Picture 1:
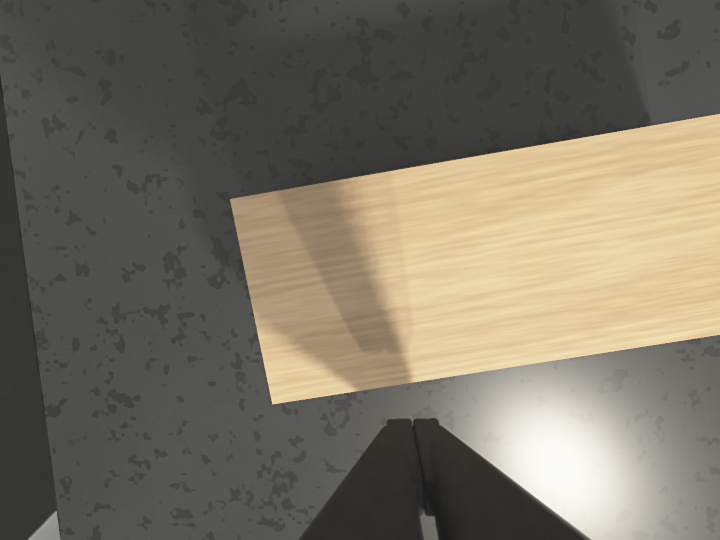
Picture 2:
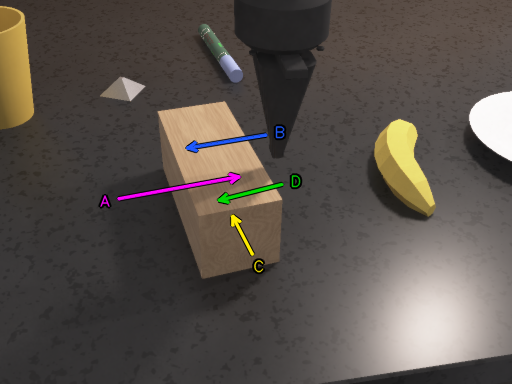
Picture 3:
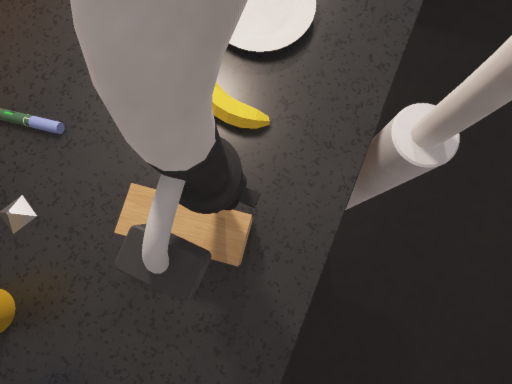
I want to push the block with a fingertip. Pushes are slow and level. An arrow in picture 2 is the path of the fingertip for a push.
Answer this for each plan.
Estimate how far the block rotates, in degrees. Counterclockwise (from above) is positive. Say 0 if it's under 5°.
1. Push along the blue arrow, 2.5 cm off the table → 27
